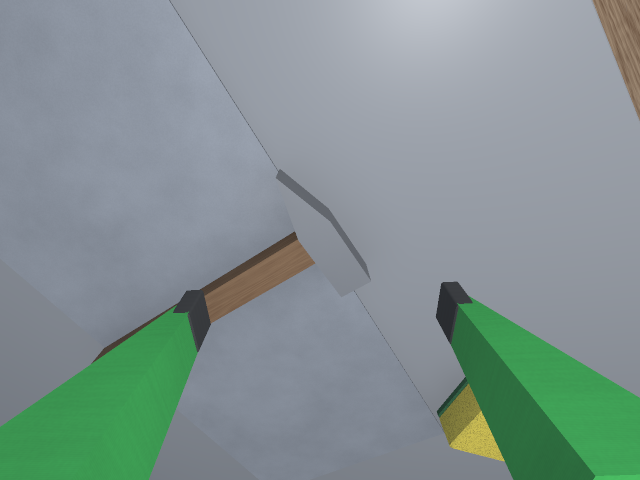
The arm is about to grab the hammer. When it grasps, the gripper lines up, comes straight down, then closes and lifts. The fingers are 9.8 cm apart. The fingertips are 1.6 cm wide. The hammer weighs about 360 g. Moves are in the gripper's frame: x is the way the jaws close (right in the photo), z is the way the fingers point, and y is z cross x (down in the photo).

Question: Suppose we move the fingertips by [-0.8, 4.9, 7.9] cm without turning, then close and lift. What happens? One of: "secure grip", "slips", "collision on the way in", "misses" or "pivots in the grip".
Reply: collision on the way in

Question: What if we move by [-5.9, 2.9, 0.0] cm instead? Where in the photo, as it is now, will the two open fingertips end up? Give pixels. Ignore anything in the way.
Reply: [91, 361] and [302, 355]

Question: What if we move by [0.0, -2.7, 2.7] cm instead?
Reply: [214, 223] and [425, 216]
